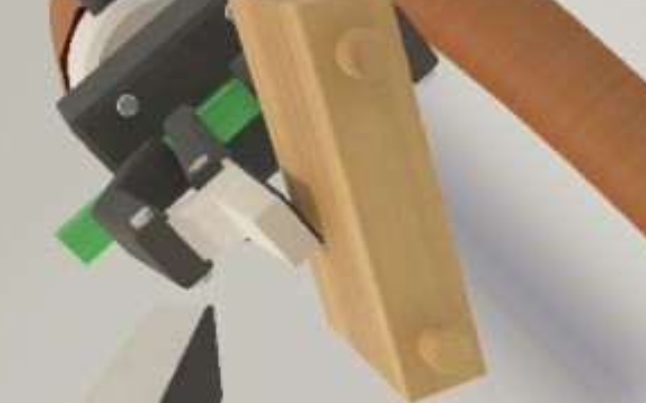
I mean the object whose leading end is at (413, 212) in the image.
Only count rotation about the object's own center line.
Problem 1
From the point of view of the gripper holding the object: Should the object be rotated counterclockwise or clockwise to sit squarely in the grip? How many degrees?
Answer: Clockwise, 24 degrees
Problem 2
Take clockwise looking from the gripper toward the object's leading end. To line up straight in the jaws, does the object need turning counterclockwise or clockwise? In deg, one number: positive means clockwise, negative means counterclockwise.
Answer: 24
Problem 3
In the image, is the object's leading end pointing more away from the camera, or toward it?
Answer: Toward
